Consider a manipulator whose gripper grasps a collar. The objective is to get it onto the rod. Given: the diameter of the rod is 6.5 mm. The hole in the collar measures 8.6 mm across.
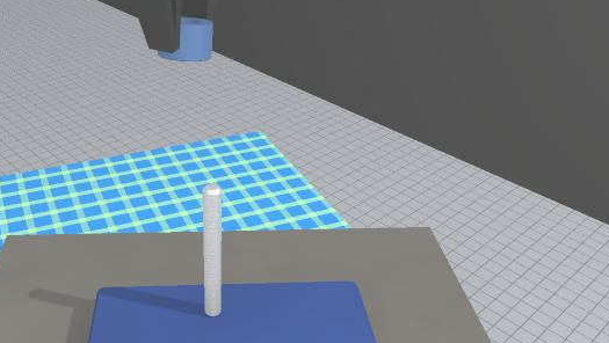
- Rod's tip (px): (212, 187)
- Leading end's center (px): (184, 56)
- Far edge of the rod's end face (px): (211, 183)
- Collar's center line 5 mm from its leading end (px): (185, 38)
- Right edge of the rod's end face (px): (218, 186)
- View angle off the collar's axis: 79 degrees
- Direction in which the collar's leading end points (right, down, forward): [-0.07, 0.87, 0.49]
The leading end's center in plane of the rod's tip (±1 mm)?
No
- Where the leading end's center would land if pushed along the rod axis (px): (189, 180)
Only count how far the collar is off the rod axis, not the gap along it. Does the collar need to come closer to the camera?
Yes.
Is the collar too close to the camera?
No.
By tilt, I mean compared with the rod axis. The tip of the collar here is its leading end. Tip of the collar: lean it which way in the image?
Right
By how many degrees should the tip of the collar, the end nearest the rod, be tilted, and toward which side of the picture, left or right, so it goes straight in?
3° to the right
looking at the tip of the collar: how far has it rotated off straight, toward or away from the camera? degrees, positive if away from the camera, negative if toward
-10°
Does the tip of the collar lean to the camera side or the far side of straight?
It leans to the camera side, by 10°.
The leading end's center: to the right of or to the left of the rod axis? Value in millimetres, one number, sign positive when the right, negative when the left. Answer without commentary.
-7.9
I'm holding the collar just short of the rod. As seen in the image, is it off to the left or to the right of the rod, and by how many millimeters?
To the left, 7.9 mm
